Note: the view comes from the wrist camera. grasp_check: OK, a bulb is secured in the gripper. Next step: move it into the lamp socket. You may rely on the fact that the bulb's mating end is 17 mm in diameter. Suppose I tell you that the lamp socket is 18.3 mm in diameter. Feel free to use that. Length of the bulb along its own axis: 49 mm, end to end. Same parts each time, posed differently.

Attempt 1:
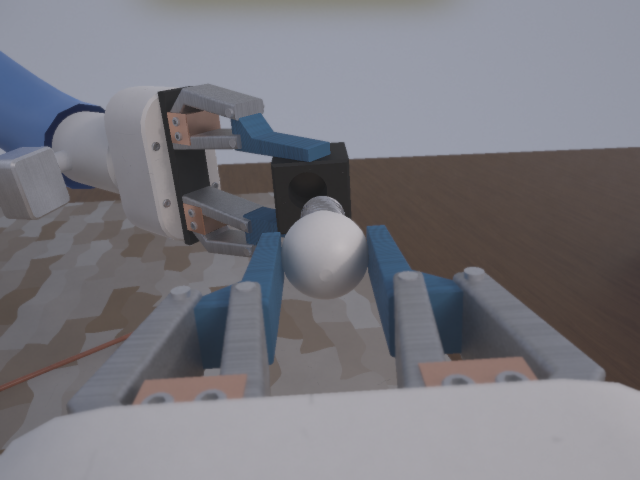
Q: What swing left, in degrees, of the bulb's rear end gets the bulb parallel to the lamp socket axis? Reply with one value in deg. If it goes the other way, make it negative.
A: 0
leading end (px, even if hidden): (322, 215)
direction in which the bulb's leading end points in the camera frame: [-0.01, -0.39, 0.92]

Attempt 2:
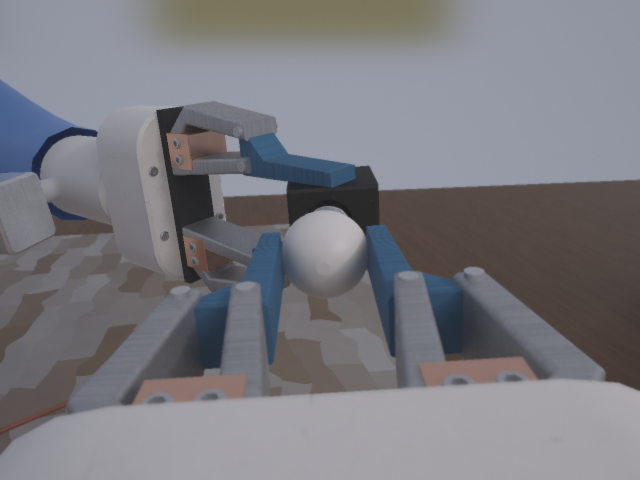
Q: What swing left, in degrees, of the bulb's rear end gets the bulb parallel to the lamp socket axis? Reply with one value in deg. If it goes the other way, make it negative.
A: -3
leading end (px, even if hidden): (328, 226)
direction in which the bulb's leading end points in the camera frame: [0.06, -0.27, 0.96]

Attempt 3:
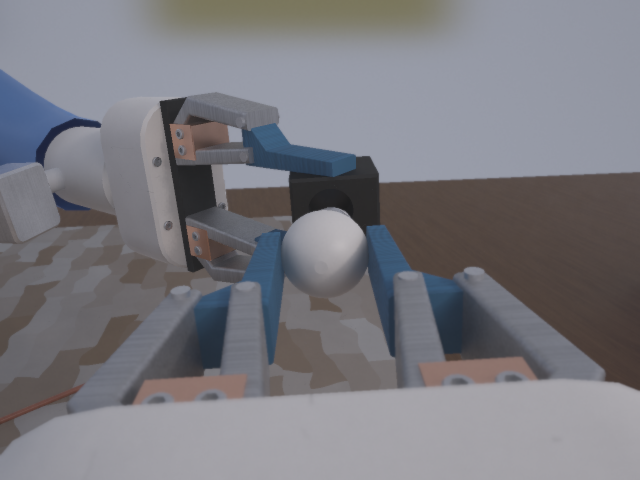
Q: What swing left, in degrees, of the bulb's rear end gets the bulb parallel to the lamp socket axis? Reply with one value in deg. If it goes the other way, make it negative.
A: -5
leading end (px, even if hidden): (332, 227)
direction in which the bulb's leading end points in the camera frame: [0.10, -0.25, 0.96]
